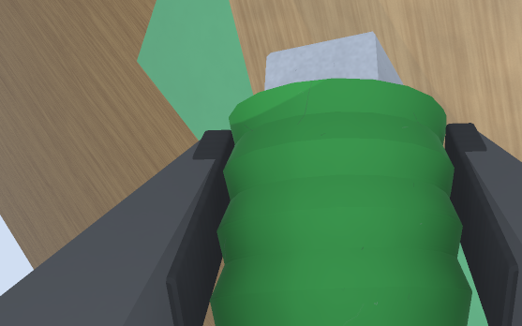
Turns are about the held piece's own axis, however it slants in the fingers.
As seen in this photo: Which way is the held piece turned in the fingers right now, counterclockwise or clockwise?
counterclockwise
